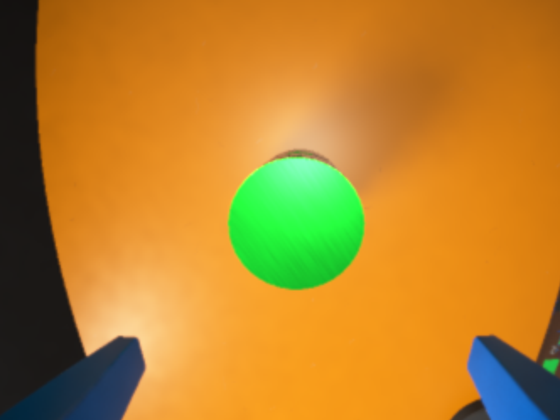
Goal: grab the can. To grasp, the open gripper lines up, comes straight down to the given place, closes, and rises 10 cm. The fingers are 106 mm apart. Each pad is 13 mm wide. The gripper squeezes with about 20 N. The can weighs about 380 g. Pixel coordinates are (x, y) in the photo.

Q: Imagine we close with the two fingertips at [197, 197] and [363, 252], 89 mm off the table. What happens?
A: It's held firmly, and lifts cleanly.
